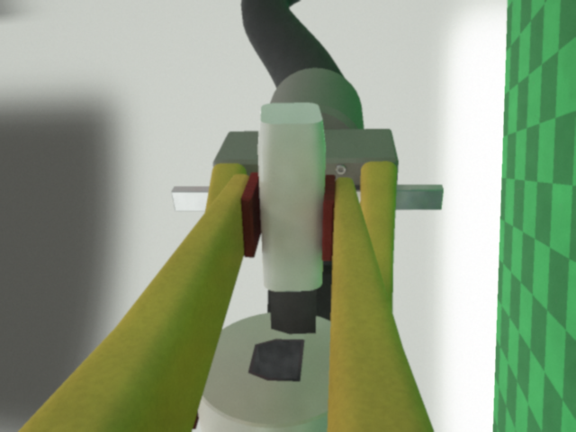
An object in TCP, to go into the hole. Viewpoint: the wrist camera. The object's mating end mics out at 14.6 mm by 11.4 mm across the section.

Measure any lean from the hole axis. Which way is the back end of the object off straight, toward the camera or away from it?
Toward the camera, by 5°.
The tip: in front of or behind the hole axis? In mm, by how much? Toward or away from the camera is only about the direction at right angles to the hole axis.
Behind, 1.5 mm
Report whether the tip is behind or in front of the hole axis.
Behind
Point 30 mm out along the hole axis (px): (270, 263)
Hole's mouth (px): (277, 358)
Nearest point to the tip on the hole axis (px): (274, 320)
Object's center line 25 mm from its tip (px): (291, 236)
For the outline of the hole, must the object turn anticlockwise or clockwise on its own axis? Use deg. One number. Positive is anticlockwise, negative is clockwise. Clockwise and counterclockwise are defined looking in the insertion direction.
-7
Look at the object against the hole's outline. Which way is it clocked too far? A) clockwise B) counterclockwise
B
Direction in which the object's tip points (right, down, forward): [0.00, 0.88, 0.47]
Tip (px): (292, 316)
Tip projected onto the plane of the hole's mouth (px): (294, 353)
